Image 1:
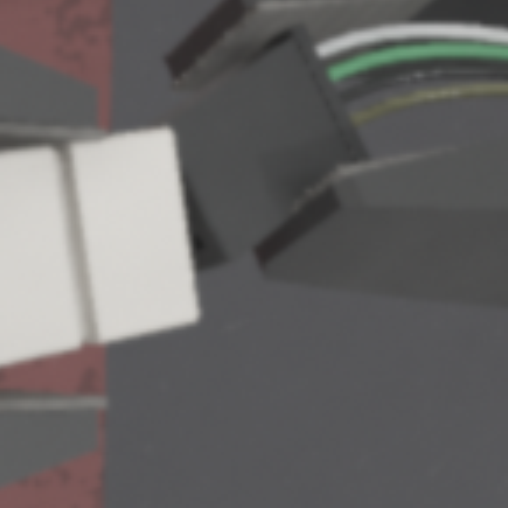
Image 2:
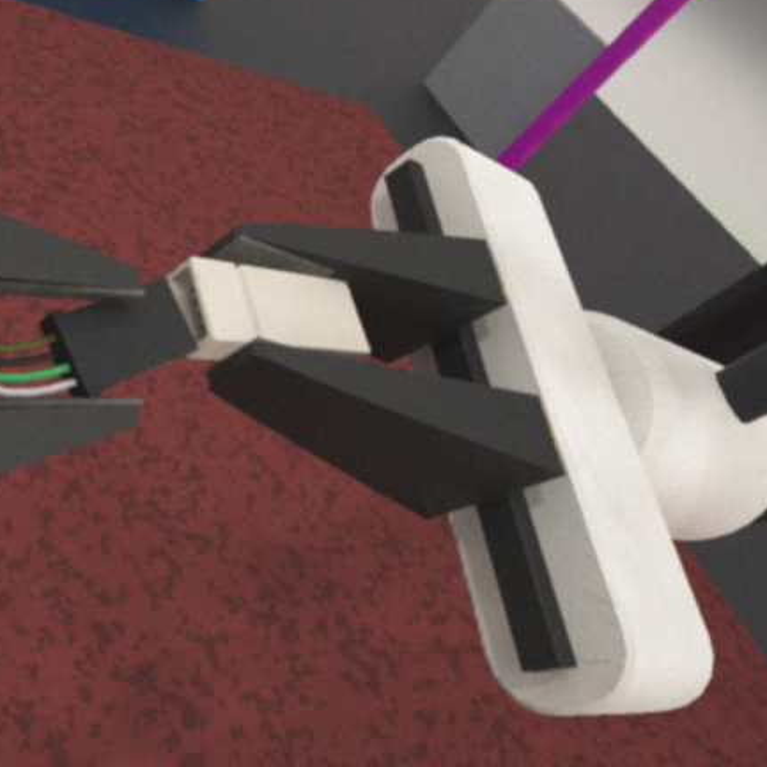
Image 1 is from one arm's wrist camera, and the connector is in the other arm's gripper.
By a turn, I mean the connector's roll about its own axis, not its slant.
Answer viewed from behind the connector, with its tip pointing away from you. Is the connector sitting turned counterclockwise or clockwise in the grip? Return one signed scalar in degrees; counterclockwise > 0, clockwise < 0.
16
